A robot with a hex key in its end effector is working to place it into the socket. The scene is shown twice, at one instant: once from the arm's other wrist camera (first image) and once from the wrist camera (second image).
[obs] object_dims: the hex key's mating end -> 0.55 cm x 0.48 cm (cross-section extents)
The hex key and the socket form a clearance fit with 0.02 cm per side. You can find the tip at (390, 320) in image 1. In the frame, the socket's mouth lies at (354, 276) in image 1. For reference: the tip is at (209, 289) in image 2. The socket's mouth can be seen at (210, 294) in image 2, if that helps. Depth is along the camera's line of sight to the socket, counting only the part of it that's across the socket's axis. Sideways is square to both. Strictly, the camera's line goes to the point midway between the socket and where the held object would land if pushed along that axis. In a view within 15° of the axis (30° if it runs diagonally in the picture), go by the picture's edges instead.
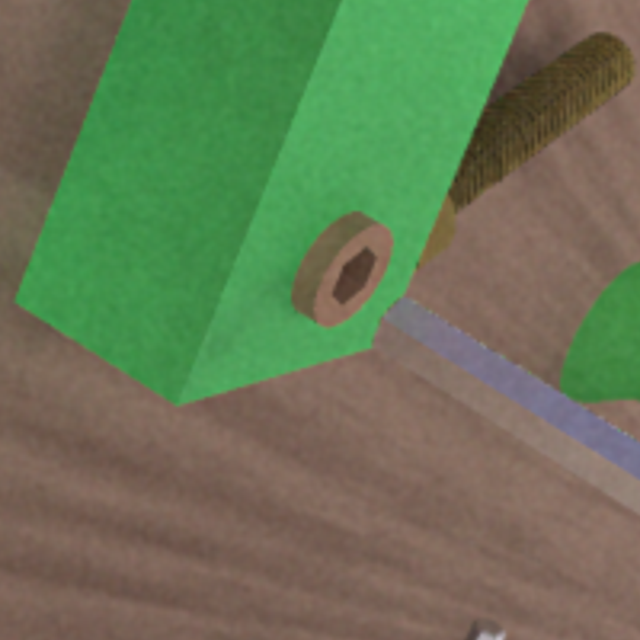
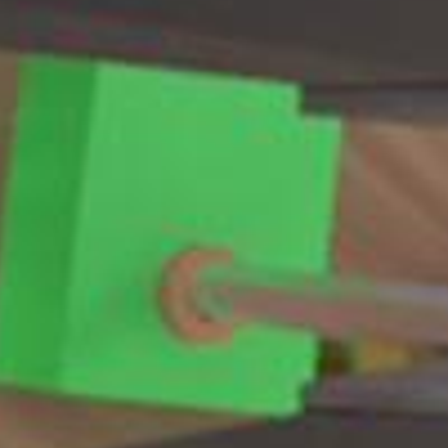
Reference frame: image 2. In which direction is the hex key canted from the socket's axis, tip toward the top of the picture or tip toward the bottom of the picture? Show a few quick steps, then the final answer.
Tip at (209, 289)
30 mm back along its center line: (410, 317)
If it were straight, that would be at (394, 297)
The difference has a component of 18.7 px toward the bottom of the picture
At about 12.14 px/mm, that's 18.7 / 12.14 = 1.5 mm
Its rear end leans asin(1.5 / 30) = 3° that way, so its tip points toward the top of the picture
Answer: Up

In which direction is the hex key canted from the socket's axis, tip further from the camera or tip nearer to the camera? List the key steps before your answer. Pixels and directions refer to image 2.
If it were straight, the hex key would be seen about 31° from end-on
It's seen about 34° from end-on
Its rear end leans 34 - 31 = 3° further from the camera, so its tip points nearer to the camera
Answer: Nearer

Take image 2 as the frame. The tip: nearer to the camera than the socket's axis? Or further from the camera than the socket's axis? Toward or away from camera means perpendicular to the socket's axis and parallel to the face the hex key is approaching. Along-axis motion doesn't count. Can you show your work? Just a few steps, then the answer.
Image 2: tip at (209, 289), socket at (210, 294)
Image 1: tip at (390, 320), socket at (354, 276)
Let g be the gap along the axis, d the offset away from image 2's camera, and s the offset downward in image 2
s ≈ -0.5 mm
In image 2 it looks -0.1 mm out along the axis: 0.52 g + 0.86 d = -0.1
In image 1 it looks 4.5 mm out along the axis: 0.9 g + 0.39 d + 0.21 s = 4.5
Solving: g = 7.0 mm, d = -4.3 mm
Answer: Nearer

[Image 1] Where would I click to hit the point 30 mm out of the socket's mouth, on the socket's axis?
(634, 443)

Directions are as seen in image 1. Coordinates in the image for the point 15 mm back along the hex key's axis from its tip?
(534, 411)

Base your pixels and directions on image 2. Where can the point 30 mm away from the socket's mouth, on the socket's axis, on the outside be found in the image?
(386, 303)

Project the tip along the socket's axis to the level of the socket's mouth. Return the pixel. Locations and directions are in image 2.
(173, 288)

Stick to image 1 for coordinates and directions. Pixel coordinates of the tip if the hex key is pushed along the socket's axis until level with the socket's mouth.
(325, 281)
